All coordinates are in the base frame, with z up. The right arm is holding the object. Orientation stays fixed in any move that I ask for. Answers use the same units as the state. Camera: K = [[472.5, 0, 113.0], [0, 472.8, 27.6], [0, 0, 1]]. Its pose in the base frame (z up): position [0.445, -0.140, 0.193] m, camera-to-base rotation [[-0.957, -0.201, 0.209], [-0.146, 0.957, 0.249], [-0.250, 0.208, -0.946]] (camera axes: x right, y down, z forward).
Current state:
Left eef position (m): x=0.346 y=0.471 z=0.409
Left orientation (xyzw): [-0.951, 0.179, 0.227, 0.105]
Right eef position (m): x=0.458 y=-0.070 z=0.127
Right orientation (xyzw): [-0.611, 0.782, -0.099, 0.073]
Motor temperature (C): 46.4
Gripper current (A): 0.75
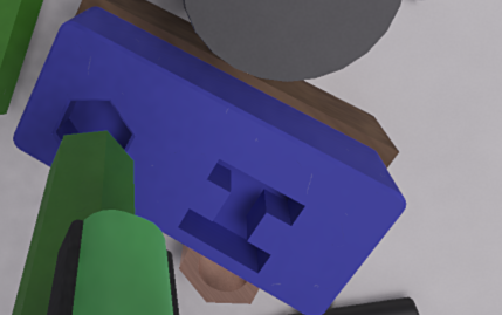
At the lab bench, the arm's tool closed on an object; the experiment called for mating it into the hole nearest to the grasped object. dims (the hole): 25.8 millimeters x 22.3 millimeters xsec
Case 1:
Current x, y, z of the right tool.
x=0.458 y=-0.070 z=0.127
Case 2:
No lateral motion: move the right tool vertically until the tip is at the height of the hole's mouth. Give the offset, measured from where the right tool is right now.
x=0.000 y=0.000 z=-0.024
